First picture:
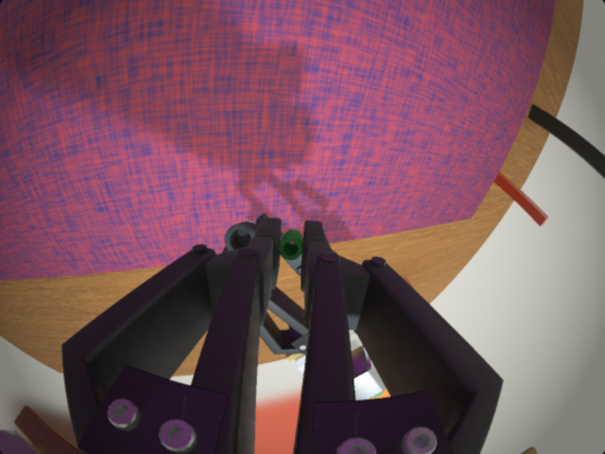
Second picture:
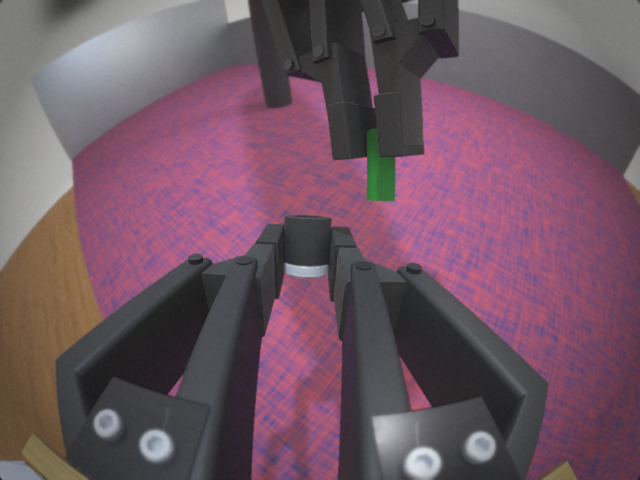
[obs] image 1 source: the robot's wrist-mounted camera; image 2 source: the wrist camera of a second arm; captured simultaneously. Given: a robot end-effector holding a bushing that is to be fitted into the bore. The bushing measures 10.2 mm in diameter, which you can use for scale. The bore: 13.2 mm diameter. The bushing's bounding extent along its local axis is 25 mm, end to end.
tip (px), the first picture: (293, 238)
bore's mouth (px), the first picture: (240, 240)
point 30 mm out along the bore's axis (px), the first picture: (224, 250)
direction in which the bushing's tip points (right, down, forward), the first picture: [0.00, -0.12, 0.99]
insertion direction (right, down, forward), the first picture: [-0.02, -0.09, 1.00]
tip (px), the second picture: (380, 201)
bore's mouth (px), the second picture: (308, 216)
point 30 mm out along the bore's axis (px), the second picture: (311, 145)
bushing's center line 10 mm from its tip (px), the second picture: (381, 173)
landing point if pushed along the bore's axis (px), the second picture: (379, 222)
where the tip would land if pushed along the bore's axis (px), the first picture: (293, 236)
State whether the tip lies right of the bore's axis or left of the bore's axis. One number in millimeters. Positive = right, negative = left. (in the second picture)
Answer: 27.4
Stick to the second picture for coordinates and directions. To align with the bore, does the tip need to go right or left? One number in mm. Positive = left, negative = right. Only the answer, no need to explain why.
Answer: 27.4
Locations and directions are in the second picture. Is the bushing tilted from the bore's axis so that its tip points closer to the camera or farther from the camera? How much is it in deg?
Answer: farther, 1°
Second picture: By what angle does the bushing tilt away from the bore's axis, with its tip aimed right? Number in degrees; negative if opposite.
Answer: 2
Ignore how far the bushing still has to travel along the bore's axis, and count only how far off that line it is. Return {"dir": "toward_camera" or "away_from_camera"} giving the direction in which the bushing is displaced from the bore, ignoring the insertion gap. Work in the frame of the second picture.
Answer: {"dir": "toward_camera"}
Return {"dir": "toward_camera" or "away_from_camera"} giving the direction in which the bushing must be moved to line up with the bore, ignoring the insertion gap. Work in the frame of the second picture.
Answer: {"dir": "away_from_camera"}
